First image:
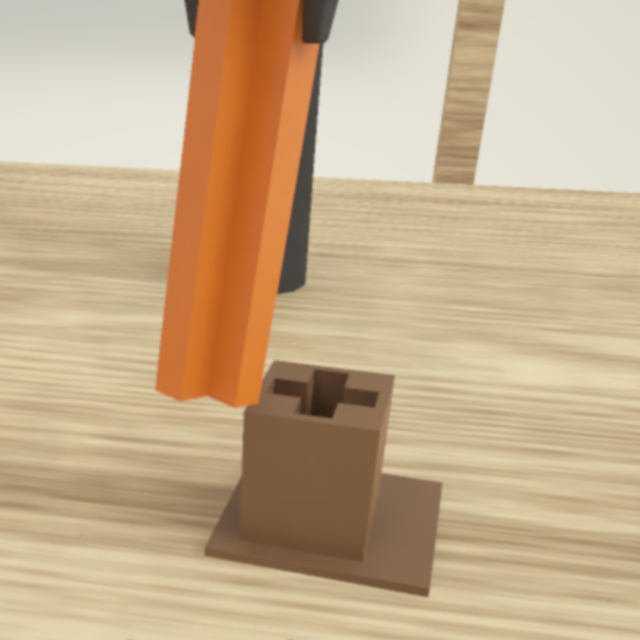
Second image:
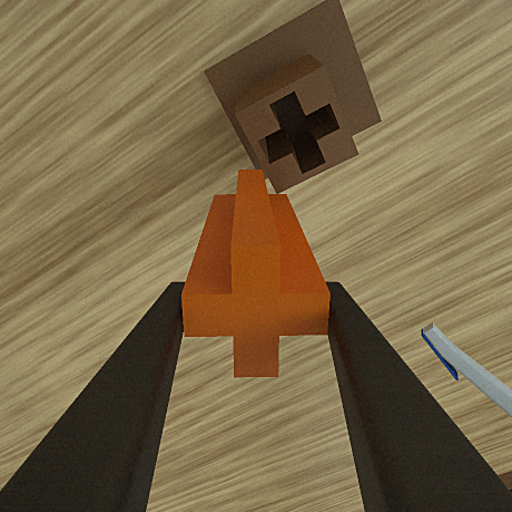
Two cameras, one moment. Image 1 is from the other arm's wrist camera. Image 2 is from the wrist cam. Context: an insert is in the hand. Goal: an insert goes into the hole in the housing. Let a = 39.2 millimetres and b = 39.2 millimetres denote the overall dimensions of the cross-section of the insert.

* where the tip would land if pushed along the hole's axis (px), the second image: (250, 201)
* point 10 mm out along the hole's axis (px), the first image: (325, 367)
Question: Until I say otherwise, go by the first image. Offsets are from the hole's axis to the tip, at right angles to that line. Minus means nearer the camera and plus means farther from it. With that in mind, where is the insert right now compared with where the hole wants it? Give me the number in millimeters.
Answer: -12.6 mm
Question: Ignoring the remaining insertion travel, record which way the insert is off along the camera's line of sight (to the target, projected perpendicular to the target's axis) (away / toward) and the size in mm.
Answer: Toward, 12.6 mm
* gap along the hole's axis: 5.6 mm
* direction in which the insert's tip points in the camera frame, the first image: [-0.14, 0.90, 0.42]
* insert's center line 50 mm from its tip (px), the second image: (251, 231)
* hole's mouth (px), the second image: (298, 134)
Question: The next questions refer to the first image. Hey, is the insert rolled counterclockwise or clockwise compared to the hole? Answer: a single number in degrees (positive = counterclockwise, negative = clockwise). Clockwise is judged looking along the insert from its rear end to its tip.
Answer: -27
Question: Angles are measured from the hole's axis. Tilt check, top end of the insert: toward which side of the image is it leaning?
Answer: Right
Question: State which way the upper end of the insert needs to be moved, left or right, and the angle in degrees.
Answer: Left, 7 degrees
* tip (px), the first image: (206, 388)
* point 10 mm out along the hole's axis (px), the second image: (300, 139)
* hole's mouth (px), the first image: (322, 392)
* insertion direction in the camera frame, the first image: [-0.01, 0.84, 0.54]
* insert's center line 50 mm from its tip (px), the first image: (226, 246)
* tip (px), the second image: (250, 205)
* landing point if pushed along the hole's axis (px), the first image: (206, 402)
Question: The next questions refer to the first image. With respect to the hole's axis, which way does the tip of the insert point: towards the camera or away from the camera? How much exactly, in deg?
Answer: towards, 8 degrees
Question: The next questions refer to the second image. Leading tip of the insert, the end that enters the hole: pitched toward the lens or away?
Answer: Away
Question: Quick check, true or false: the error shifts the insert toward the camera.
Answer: False
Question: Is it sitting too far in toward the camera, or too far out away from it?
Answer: Too far out away from it
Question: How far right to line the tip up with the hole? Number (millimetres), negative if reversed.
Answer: +31.5
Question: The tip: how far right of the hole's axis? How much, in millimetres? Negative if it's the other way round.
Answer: -31.5
